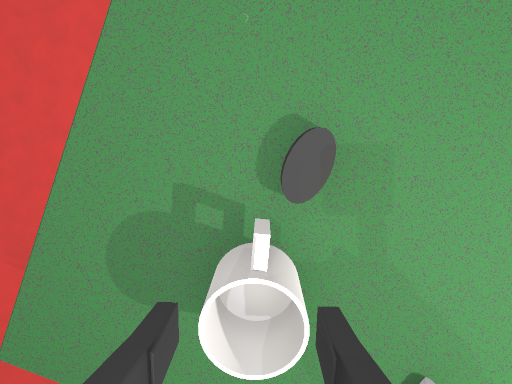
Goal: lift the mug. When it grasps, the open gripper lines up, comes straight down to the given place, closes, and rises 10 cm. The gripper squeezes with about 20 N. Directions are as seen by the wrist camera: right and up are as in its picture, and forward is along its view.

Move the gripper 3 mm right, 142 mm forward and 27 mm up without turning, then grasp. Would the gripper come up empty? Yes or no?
No

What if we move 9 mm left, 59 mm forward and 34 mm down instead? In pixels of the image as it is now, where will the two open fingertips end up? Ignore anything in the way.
(187, 341) and (281, 344)

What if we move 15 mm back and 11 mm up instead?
(168, 307) and (324, 311)
